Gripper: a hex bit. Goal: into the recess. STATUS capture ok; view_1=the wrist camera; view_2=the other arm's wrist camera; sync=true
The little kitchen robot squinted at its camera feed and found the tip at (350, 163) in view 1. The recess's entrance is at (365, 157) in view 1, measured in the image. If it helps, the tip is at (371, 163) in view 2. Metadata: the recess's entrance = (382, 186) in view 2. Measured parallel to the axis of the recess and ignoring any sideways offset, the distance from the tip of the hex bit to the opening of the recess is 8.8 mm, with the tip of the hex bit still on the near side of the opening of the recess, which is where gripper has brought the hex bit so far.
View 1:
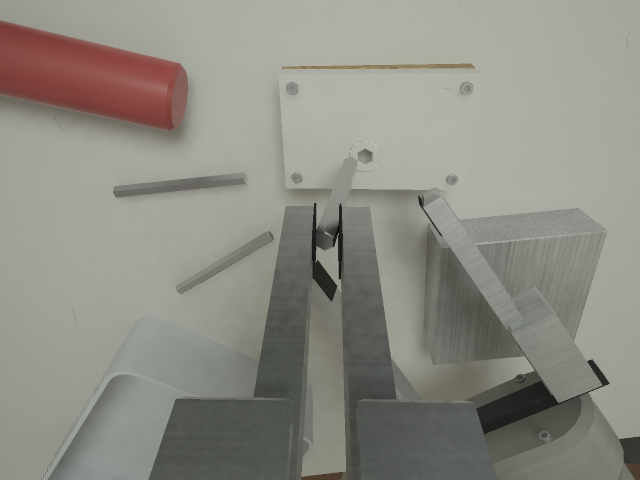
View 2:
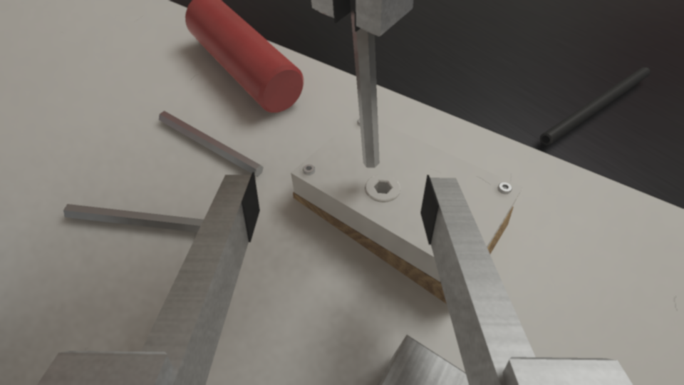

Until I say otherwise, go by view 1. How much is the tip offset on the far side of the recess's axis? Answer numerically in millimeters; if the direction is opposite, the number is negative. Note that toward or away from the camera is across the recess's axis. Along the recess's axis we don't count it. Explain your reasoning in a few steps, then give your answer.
View 1: tip at (350, 163), recess at (365, 157)
View 2: tip at (371, 163), recess at (382, 186)
Let g be the gap along the axis, d the offset away from view 1's camera, and s the offset to the right in view 1
s ≈ -6.2 mm
In view 1 it looks 1.8 mm out along the axis: 0.34 g + 0.94 d + 0.05 s = 1.8
In view 2 it looks 8.5 mm out along the axis: 0.67 g - 0.68 d - 0.31 s = 8.5
Solving: g = 8.8 mm, d = -1.0 mm
=> -1.0

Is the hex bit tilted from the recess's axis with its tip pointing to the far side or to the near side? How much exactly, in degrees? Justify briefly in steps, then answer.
Tip at (350, 163)
50 mm back along its center line: (332, 218)
If it were straight, that would be at (351, 220)
The difference has a component of 2.8 px to the near side
At about 2.86 px/mm, that's 2.8 / 2.86 = 1.0 mm
Its rear end leans asin(1.0 / 50) = 1° that way, so its tip points to the far side
=> far side, 1°
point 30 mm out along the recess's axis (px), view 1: (367, 184)
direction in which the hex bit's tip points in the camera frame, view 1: [0.16, -0.48, 0.86]
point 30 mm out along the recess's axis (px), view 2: (388, 127)
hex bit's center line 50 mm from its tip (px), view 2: (363, 34)
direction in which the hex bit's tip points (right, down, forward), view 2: [0.10, 0.69, 0.71]
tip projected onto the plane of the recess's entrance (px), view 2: (370, 179)
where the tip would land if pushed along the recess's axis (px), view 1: (350, 156)

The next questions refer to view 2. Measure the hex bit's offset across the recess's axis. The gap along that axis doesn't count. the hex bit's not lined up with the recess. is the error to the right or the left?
to the left

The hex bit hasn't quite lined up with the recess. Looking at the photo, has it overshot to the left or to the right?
It has overshot to the left.
